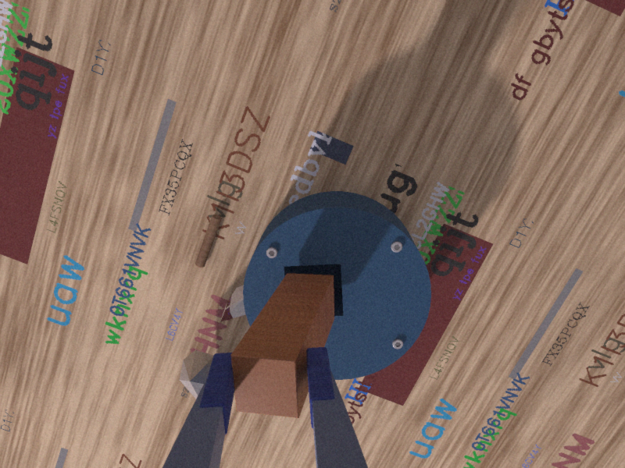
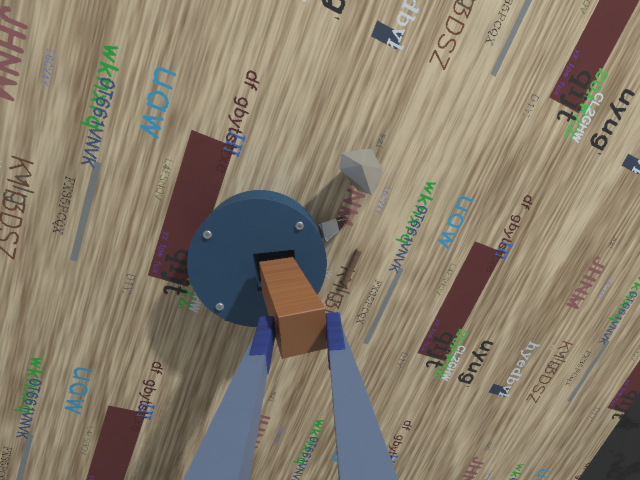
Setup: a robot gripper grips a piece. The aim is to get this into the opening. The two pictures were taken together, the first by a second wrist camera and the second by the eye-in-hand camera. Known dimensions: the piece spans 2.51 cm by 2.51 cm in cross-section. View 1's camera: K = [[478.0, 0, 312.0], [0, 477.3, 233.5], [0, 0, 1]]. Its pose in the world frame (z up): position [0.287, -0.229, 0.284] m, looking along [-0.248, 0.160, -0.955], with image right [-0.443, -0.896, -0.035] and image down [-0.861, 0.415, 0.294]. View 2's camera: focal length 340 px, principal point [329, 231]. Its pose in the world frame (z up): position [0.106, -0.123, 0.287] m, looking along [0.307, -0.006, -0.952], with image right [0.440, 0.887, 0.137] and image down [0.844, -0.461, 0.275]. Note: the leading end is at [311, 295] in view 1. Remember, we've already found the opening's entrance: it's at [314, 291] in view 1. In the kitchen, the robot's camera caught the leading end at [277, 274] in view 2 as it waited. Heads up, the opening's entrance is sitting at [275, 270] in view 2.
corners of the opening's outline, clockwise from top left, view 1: [283, 266], [340, 263], [343, 315], [288, 317]
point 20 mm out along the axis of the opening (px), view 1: [312, 307]
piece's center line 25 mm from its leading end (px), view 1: [300, 316]
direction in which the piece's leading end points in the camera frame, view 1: [0.21, -0.30, 0.93]
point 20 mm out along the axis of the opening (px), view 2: [275, 281]
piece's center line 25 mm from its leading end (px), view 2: [283, 288]
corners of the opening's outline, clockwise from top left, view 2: [252, 253], [294, 249], [297, 286], [257, 291]
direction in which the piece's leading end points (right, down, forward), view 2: [-0.31, -0.26, 0.92]
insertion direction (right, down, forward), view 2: [-0.14, -0.27, 0.95]
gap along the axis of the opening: 6.8 mm
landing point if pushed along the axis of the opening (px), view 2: [277, 271]
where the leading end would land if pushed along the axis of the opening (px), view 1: [311, 290]
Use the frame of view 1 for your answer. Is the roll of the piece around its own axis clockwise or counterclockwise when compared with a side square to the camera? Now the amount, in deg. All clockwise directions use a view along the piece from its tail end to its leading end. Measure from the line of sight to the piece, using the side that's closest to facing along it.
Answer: 27 degrees counterclockwise
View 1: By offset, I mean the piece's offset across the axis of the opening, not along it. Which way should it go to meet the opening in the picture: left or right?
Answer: Right
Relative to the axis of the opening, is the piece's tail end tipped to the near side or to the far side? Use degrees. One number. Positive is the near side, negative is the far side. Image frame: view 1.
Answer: -1
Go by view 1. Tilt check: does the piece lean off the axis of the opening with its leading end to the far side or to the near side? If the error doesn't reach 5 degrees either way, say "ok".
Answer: ok
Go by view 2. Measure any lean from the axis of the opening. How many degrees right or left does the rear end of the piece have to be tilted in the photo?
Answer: 10° left.
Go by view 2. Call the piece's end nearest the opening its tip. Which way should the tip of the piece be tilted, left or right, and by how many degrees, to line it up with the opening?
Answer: Right, 10 degrees
